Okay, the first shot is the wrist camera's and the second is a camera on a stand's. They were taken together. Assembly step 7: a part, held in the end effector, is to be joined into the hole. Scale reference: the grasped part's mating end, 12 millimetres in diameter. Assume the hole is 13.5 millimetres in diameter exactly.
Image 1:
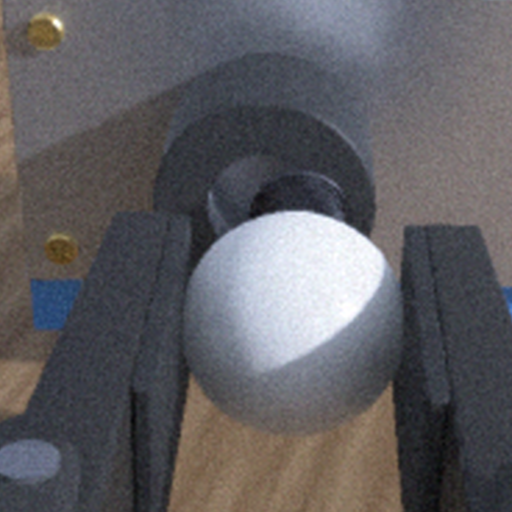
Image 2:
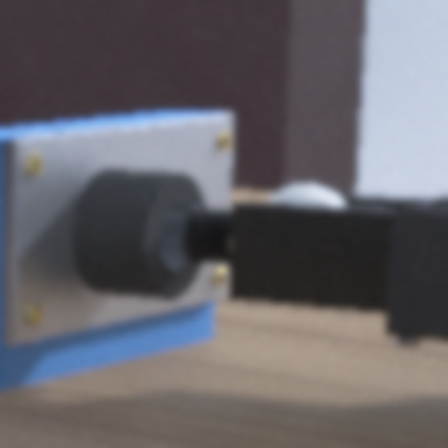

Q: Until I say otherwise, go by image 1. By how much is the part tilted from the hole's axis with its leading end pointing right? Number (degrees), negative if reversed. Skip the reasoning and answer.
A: 0
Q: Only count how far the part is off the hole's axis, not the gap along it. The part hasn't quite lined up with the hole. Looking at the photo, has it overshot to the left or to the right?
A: It has overshot to the right.
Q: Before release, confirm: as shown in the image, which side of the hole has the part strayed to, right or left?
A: Right
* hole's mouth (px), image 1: (264,207)
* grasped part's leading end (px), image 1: (299,213)
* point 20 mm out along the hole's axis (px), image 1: (256,287)
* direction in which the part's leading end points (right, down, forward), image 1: [0.02, -0.44, 0.90]
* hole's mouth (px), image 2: (177,236)
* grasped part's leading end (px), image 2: (194,234)
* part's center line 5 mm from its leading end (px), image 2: (214,236)
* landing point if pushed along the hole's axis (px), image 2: (187,234)
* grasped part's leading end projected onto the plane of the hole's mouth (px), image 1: (299,207)
